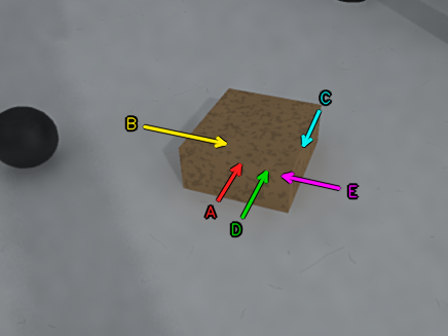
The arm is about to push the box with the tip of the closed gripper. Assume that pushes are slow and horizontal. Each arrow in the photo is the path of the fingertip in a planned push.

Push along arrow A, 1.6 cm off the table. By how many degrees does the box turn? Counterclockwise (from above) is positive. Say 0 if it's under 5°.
0

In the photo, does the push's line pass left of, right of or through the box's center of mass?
Through it

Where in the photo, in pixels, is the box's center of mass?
[255, 144]

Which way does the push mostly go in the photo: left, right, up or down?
up

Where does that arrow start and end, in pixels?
From [218, 200] to [239, 165]
